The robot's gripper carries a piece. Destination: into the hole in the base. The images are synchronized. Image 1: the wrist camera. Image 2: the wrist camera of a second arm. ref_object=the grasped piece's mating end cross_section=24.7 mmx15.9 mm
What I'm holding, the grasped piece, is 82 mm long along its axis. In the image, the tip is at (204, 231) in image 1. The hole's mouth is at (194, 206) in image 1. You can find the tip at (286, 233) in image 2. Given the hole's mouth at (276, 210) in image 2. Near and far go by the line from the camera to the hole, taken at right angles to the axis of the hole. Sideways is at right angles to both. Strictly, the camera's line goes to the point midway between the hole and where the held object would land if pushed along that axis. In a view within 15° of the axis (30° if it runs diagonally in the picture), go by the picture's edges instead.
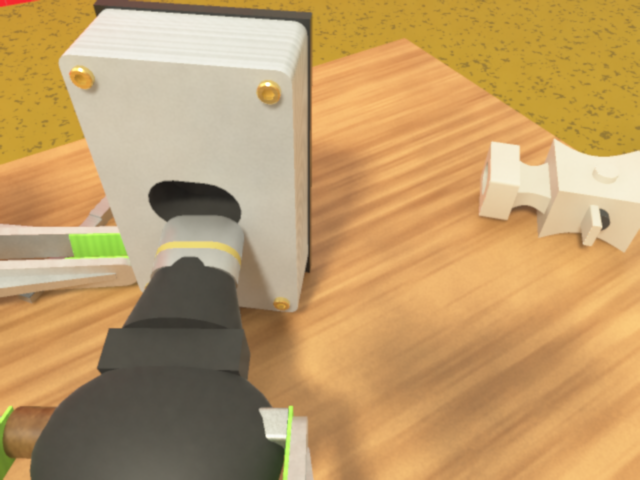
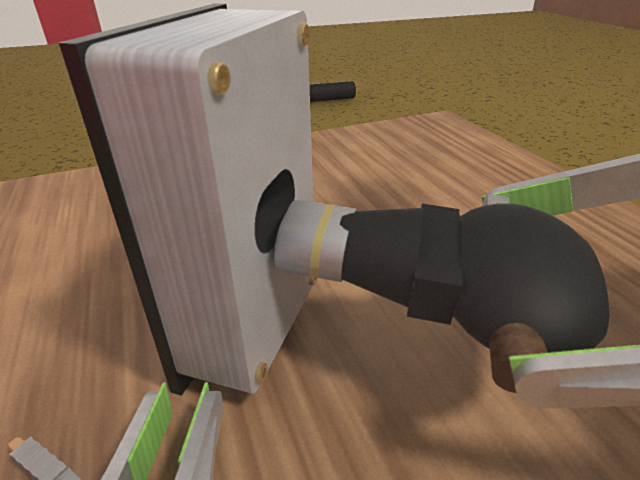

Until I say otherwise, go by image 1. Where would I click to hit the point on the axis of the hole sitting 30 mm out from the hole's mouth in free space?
(161, 286)

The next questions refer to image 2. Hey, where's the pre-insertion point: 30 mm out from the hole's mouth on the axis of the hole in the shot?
(383, 226)

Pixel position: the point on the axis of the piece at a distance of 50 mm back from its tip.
(461, 263)

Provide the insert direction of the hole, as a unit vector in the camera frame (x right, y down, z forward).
[-0.95, -0.16, 0.27]

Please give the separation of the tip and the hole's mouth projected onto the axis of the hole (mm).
1.5 mm

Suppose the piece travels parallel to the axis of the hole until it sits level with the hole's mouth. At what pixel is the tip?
(281, 233)

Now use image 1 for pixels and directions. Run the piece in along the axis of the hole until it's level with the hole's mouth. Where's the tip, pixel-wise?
(205, 228)

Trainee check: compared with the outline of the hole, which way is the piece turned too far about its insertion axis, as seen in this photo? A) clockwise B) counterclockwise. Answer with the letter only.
B

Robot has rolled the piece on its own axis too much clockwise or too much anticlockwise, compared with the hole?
anticlockwise

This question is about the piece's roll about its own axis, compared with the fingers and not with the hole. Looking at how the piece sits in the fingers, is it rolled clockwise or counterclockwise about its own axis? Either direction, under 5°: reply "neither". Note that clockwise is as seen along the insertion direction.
neither

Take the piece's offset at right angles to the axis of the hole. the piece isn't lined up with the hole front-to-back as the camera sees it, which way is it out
back, away from the camera

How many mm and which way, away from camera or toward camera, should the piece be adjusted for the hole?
7.3 mm toward the camera.

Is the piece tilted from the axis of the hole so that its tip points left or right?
Left

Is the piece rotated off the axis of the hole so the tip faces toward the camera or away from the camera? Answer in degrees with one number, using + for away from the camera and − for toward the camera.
-2
